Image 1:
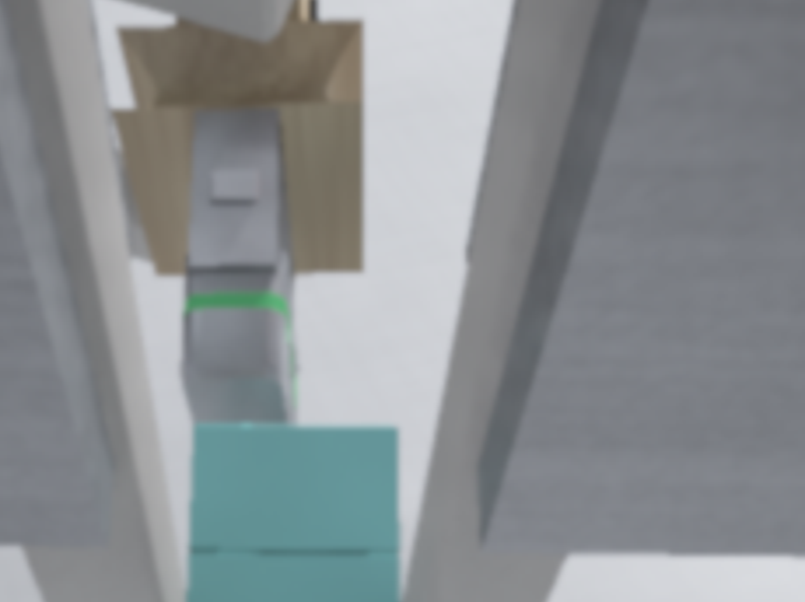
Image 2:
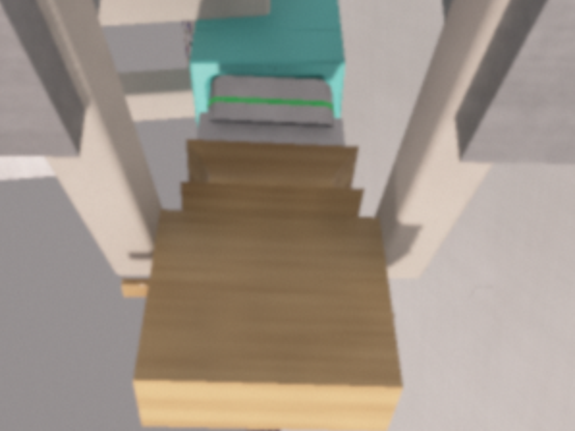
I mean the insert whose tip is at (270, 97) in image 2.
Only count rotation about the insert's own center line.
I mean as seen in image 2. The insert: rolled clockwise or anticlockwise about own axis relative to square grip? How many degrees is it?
clockwise, 2°
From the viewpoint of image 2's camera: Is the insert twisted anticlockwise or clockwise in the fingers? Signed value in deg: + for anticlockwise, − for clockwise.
-2
